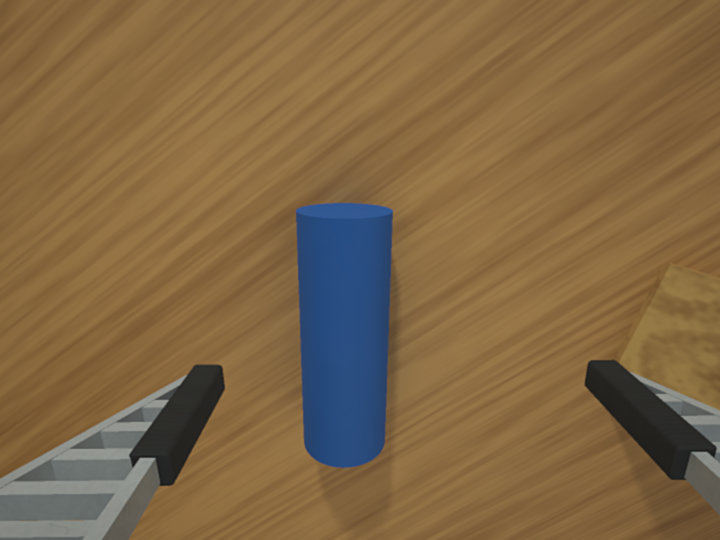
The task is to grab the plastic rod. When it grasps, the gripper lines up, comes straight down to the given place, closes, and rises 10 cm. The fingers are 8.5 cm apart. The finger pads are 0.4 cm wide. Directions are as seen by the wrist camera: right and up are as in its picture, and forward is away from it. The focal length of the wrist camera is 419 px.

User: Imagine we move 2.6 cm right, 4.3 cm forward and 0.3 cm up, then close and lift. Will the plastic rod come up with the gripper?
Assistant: No.

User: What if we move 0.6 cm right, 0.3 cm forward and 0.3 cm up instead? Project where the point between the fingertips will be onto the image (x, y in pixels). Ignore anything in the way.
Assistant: (426, 359)

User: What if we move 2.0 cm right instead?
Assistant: (489, 374)
